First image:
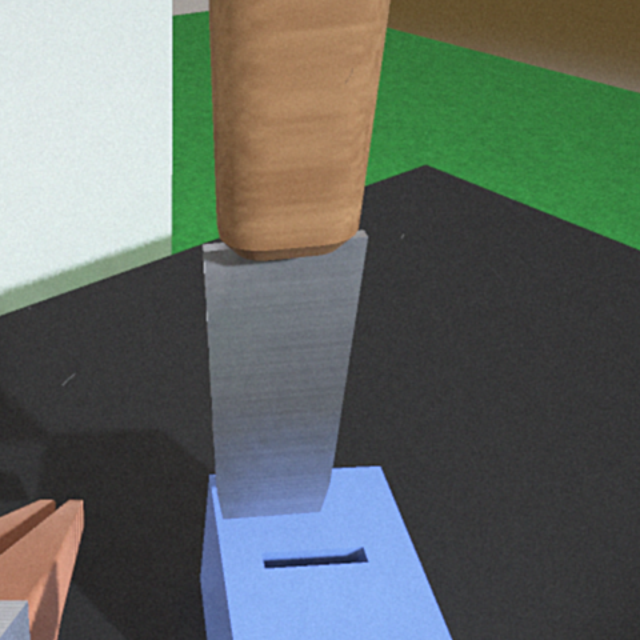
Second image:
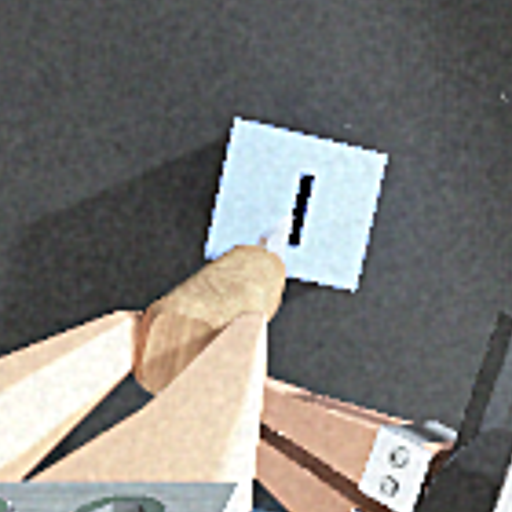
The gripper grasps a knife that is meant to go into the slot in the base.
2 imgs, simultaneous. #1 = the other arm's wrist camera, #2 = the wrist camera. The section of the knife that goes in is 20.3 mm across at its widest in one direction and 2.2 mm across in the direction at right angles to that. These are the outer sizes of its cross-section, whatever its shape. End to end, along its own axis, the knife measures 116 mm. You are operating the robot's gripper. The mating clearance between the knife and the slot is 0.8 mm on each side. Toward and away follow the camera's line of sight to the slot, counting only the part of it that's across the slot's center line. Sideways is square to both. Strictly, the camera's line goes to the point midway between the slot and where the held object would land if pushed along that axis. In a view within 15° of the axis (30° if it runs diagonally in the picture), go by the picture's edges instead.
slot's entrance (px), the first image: [314, 557]
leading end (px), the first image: [270, 513]
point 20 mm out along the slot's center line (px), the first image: [337, 499]
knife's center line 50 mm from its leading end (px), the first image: [283, 252]
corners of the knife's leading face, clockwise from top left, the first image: [222, 515], [319, 507], [320, 512], [222, 519]
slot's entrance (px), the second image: [300, 210]
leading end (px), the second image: [283, 248]
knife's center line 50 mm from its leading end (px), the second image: [253, 279]
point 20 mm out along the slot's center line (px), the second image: [300, 213]
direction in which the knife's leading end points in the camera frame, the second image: [0.01, -0.16, 0.99]
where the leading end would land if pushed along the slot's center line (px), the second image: [284, 244]
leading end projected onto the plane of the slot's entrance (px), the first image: [261, 551]
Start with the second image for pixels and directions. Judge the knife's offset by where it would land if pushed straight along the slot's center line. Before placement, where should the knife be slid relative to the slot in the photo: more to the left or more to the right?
It should be slid more to the right.
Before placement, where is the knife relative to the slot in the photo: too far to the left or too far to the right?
It's too far to the left.
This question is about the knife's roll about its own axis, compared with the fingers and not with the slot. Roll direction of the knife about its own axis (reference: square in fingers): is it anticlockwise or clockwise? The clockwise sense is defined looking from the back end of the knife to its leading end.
clockwise
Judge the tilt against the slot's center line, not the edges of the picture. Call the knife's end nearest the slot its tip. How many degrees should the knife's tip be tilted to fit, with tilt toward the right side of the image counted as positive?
-7.2°
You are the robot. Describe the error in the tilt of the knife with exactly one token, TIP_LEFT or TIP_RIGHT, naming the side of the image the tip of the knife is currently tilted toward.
TIP_RIGHT
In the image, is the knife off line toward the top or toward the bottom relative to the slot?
Toward the bottom
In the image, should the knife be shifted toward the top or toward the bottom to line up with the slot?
Toward the top
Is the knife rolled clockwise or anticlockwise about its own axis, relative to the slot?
clockwise
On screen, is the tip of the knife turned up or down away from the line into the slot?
up
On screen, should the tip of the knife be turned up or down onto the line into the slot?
down
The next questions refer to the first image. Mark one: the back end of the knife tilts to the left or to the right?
left
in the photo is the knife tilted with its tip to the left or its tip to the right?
right
